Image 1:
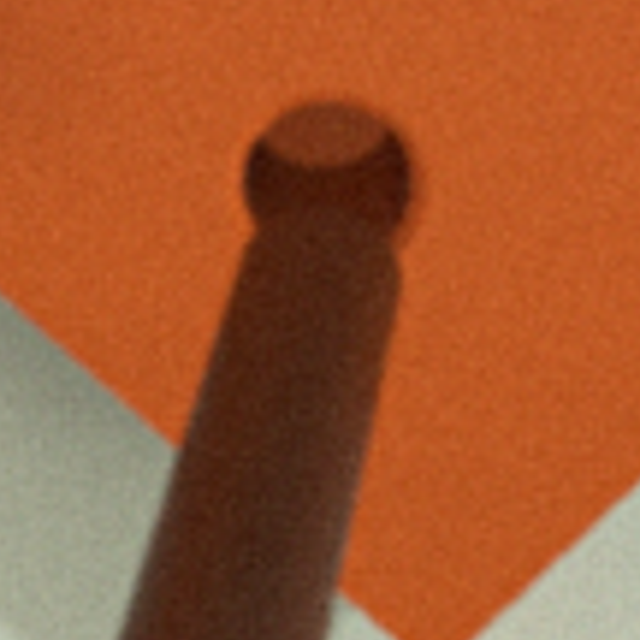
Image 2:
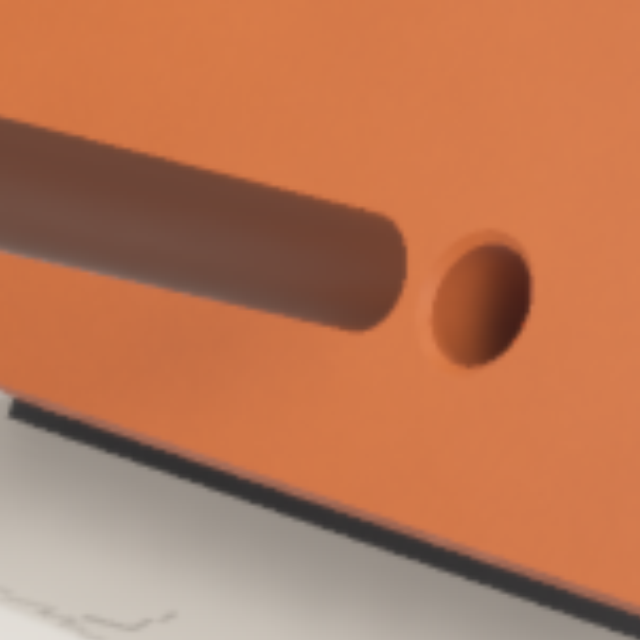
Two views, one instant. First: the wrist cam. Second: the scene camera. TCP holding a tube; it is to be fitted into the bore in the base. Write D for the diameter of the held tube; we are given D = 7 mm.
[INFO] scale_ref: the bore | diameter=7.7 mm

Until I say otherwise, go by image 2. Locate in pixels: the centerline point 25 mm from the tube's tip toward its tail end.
[33, 192]
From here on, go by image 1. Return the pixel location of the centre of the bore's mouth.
[326, 188]
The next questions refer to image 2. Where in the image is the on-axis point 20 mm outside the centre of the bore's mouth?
[248, 200]
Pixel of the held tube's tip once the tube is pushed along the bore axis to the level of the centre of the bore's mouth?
[473, 321]
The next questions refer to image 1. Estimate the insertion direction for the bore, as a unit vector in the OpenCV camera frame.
[0.00, -0.38, 0.92]
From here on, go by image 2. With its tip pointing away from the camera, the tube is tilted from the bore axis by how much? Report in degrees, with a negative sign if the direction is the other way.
-1
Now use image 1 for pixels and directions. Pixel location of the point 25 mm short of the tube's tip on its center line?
[249, 540]
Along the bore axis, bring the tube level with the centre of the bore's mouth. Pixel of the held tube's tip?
[317, 212]
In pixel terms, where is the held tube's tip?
[319, 281]
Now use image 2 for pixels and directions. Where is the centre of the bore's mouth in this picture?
[474, 302]
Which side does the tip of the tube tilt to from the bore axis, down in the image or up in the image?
Up
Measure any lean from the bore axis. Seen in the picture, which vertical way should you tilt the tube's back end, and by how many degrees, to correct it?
Up, 8°
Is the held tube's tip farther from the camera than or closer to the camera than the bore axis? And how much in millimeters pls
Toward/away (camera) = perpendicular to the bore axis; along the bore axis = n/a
Closer, 1 mm
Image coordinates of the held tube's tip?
[363, 272]
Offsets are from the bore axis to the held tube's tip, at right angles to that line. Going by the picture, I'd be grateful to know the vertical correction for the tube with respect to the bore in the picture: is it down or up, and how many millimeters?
Up, 1 mm
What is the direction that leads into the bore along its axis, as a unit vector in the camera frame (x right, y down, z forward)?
[0.60, 0.29, 0.74]
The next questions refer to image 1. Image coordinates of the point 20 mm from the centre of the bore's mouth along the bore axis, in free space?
[332, 333]
